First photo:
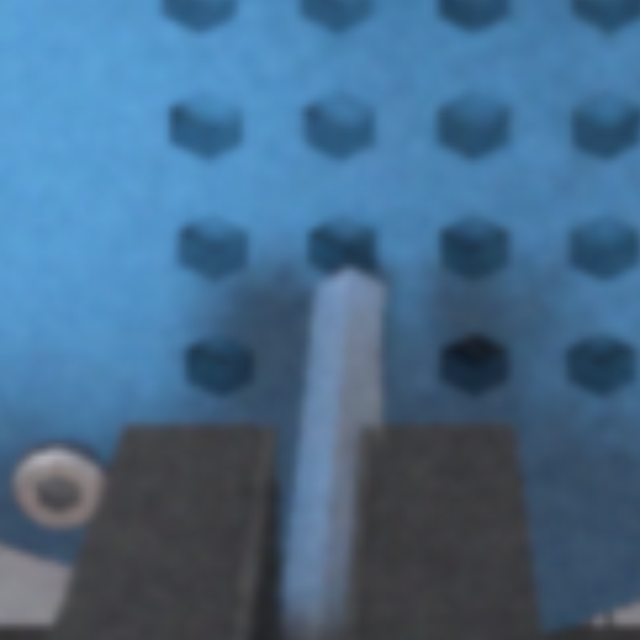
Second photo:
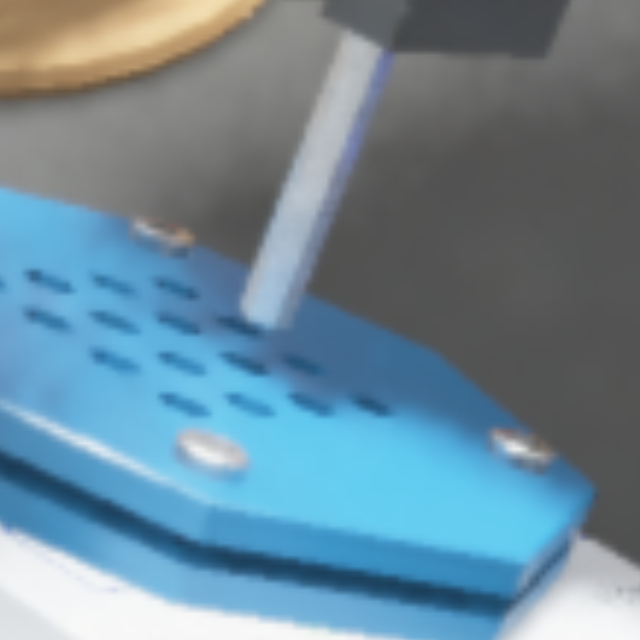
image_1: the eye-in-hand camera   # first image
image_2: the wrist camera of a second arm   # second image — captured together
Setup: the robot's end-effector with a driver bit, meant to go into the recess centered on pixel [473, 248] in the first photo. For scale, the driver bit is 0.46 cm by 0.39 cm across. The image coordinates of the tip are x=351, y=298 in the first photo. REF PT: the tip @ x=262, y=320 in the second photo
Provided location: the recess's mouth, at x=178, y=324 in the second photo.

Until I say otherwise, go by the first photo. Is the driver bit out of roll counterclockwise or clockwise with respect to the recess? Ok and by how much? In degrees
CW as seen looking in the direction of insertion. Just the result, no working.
0.0°

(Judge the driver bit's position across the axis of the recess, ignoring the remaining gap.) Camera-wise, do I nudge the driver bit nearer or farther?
nearer

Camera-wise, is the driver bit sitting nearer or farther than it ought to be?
farther
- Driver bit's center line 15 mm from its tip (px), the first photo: x=337, y=453
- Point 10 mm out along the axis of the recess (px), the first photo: x=472, y=344
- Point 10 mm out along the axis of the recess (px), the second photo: x=219, y=217
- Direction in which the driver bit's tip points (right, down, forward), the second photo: [-0.36, 0.89, 0.27]
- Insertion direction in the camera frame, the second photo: [-0.37, 0.89, 0.26]
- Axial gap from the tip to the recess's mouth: 3.8 mm
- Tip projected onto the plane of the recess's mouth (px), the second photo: x=246, y=361
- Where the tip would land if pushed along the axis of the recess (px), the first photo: x=354, y=262

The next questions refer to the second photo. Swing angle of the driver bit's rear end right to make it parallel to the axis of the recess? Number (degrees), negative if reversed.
0.3
